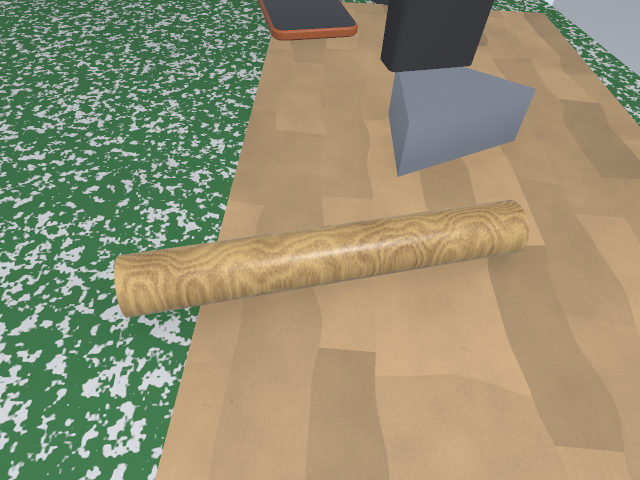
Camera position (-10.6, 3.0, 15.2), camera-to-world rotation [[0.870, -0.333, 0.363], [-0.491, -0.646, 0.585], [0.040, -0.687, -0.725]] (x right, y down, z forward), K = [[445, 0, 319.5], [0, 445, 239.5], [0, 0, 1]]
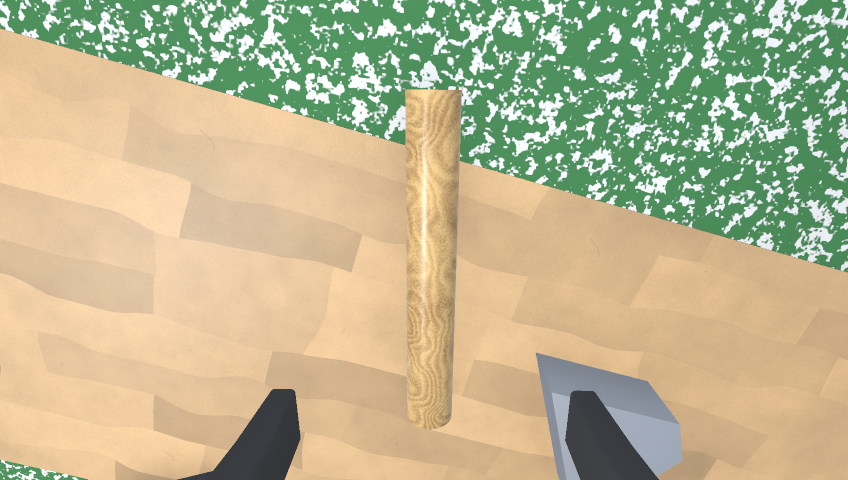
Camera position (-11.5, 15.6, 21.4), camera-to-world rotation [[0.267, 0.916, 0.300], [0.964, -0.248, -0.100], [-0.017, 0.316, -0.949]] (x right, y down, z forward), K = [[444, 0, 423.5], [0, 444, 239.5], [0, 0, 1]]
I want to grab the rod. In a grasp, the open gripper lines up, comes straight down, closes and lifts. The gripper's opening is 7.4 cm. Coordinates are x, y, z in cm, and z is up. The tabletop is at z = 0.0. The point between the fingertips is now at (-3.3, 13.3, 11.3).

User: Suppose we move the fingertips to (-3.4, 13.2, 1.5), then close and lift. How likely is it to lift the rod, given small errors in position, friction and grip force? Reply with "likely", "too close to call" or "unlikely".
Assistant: too close to call
